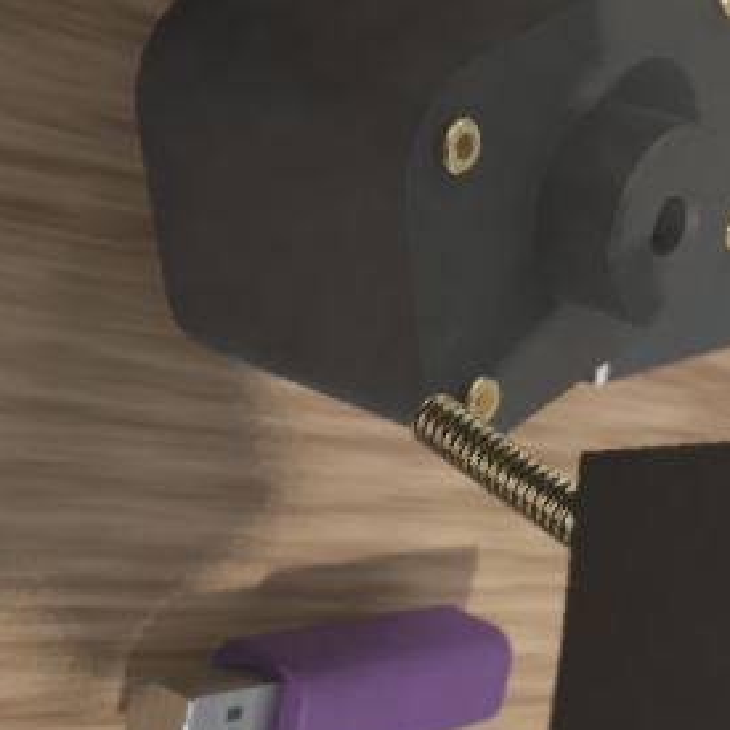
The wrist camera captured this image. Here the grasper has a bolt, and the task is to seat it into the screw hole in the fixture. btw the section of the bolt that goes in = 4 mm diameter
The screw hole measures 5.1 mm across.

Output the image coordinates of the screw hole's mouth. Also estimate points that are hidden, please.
[676, 229]

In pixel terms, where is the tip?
[430, 416]

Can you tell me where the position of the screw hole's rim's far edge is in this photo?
[691, 236]

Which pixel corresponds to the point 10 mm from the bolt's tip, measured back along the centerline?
[524, 483]

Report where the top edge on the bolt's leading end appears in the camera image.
[442, 392]

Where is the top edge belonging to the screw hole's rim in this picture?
[686, 199]

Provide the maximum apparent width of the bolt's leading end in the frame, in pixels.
55 px

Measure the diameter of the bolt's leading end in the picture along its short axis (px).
34 px

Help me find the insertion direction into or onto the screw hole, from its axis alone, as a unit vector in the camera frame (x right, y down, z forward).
[-0.80, -0.31, 0.51]

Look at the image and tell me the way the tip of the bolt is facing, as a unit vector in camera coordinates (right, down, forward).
[-0.69, -0.46, 0.56]

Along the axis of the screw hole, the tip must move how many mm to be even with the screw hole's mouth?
1 mm

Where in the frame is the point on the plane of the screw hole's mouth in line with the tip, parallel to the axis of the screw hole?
[414, 410]

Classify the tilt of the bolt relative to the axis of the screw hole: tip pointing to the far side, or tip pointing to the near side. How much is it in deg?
Far side, 4.3°

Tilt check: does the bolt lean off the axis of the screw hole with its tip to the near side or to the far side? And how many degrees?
Far side, 4.3°

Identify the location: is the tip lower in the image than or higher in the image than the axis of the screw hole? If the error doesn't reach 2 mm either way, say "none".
Lower

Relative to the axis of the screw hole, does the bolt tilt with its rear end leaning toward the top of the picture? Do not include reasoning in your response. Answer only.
No

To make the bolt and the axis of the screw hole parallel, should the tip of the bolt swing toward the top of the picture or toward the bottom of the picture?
Down

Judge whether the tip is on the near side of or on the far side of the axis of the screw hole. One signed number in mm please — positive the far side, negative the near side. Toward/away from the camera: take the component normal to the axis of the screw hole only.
-25
